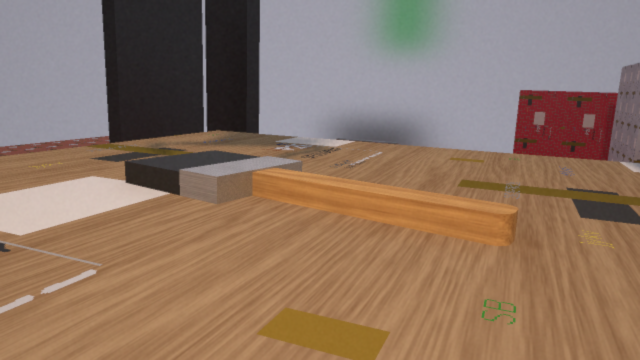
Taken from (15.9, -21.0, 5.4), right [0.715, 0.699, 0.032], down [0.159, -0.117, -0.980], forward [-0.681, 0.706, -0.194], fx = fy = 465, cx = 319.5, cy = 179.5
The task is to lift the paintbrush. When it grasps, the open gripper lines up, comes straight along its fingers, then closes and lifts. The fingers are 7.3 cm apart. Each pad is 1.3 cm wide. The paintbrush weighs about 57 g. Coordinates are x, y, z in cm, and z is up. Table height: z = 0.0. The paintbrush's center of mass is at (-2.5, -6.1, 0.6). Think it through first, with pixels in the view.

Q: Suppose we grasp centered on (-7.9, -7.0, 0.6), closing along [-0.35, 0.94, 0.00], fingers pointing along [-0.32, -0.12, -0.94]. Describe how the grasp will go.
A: Open fingertips: (144, 177) and (228, 159)
Their height above the table: 0.6 cm
Way in: clear.
The fingers overlap it by 0.8 cm from their tips.
Width at the pads: 6.8 cm
Once gripped, the pads press on it about 10° from head-on.
Weight: about 57 g
Center of mass: (262, 180)
The pads can hold that.
Answer: It's held firmly, and lifts cleanly.
